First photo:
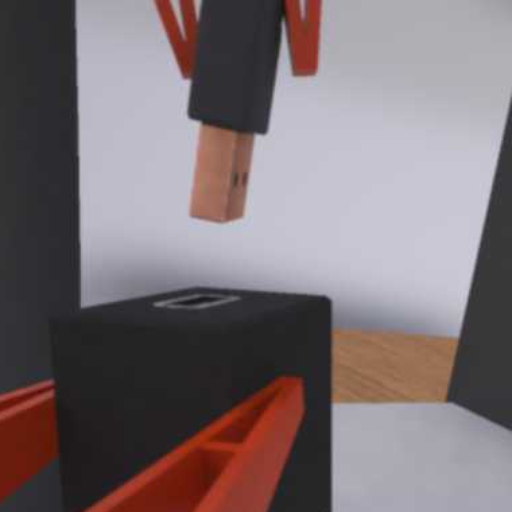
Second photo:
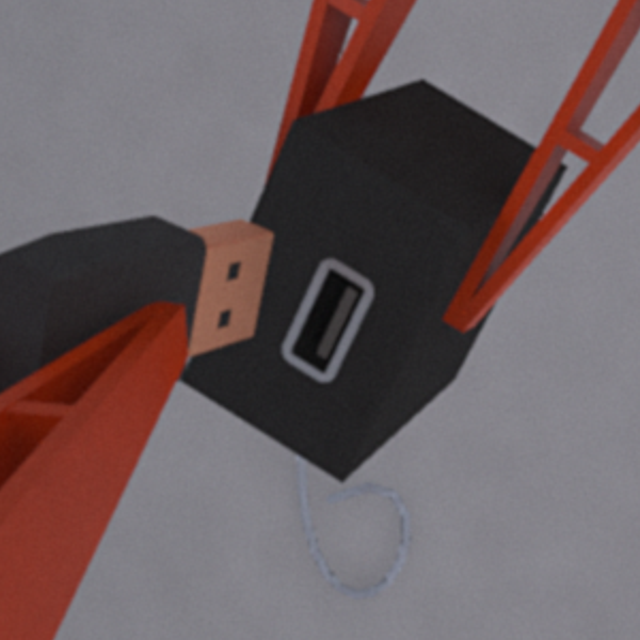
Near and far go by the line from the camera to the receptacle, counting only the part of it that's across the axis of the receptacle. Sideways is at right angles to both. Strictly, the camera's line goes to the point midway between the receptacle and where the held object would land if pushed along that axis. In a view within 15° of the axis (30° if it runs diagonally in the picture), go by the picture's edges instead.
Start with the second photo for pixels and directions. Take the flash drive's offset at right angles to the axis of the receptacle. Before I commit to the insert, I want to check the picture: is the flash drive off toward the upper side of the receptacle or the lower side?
It's off toward the upper side in the picture.
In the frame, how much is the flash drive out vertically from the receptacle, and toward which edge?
9 mm, toward the top edge
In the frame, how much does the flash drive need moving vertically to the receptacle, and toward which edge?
9 mm, toward the bottom edge
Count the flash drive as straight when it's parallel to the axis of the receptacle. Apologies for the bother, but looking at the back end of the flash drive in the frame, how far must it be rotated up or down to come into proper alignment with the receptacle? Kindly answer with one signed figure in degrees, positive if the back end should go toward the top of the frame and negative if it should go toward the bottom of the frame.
-8.5°
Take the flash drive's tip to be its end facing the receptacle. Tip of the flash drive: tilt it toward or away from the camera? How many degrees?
Away, 5.0°
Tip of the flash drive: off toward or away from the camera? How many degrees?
Toward, 5.0°
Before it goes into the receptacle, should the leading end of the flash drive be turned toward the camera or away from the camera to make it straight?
away
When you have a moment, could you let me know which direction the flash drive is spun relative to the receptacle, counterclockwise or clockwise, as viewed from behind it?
Counterclockwise
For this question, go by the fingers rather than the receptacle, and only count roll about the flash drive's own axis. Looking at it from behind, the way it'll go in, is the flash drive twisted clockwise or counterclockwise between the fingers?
clockwise
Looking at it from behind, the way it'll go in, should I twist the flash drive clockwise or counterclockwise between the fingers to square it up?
counterclockwise
